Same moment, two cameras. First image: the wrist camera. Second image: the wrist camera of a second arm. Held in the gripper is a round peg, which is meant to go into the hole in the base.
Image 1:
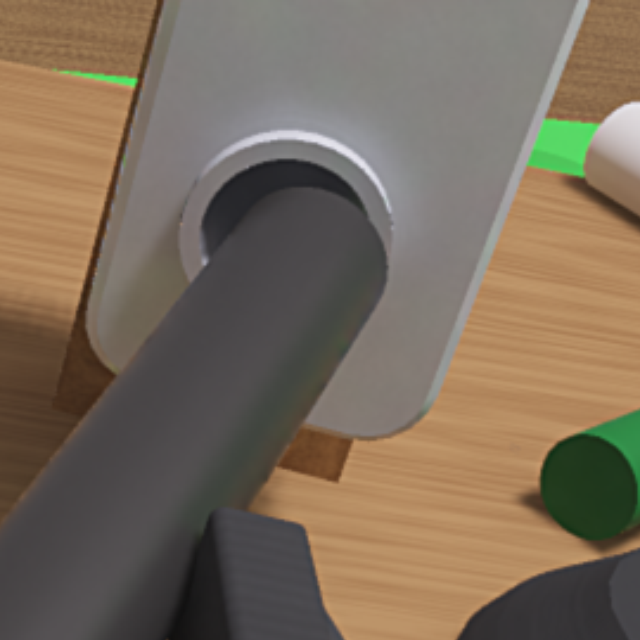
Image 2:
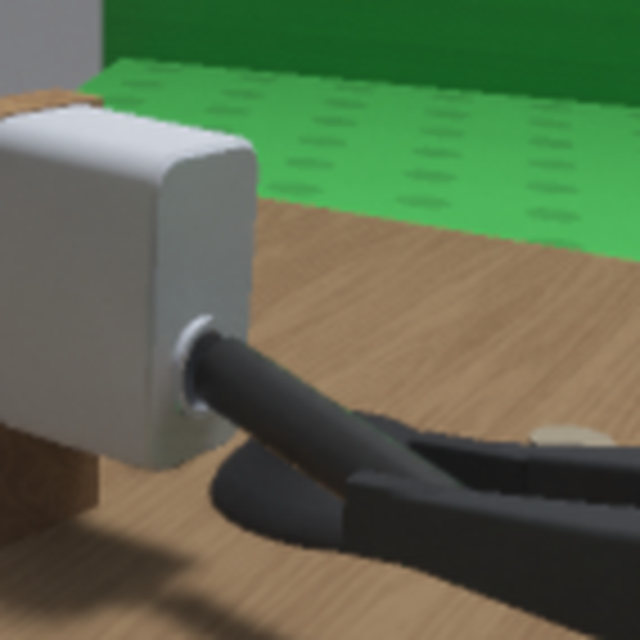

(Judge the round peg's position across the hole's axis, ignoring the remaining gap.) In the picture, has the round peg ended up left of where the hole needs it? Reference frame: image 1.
No
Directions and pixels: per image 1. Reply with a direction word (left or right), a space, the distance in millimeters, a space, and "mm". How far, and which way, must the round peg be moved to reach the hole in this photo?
left 2.3 mm
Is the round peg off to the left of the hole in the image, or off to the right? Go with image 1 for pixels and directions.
It's off to the right.
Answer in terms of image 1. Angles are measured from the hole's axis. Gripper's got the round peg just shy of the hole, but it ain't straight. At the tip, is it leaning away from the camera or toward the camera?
Toward
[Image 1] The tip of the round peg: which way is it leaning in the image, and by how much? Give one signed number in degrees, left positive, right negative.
-17°
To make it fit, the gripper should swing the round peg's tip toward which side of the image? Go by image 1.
Left
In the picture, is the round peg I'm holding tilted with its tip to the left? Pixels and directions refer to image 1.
No
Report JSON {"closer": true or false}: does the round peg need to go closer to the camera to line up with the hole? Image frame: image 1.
{"closer": true}
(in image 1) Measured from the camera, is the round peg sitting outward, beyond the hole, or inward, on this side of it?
Outward
